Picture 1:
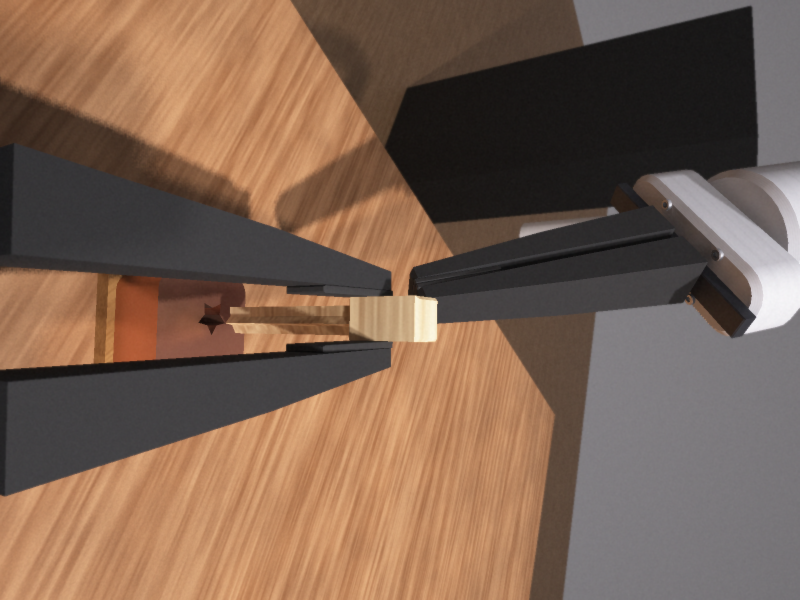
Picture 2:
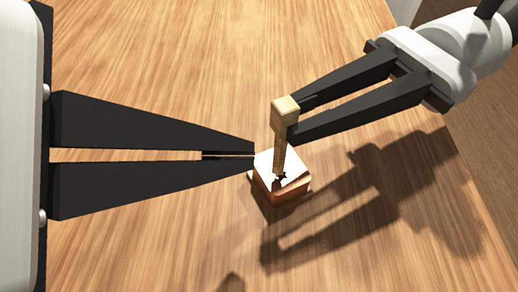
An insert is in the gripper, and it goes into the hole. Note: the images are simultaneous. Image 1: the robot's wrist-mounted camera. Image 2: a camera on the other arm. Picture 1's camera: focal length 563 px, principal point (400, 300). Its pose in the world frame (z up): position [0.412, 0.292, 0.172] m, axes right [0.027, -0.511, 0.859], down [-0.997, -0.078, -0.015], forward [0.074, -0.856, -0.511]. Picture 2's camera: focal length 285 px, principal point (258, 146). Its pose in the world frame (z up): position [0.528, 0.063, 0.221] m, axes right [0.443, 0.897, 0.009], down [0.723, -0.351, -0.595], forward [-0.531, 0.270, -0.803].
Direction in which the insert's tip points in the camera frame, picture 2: [-0.01, 0.59, 0.80]
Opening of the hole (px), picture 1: (212, 317)
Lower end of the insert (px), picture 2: (277, 172)
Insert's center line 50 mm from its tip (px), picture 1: (339, 319)
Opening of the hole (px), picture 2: (281, 175)
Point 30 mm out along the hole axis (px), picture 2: (284, 156)
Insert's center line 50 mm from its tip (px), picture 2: (281, 136)
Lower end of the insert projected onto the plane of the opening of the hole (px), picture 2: (277, 177)
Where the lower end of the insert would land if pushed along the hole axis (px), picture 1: (221, 318)
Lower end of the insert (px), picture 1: (235, 318)
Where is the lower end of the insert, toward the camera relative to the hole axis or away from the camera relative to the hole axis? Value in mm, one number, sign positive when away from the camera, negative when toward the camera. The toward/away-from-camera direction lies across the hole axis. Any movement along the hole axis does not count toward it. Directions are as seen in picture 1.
5
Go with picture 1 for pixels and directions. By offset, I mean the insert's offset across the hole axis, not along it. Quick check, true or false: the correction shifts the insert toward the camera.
True
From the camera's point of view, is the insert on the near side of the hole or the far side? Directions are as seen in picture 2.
The near side.
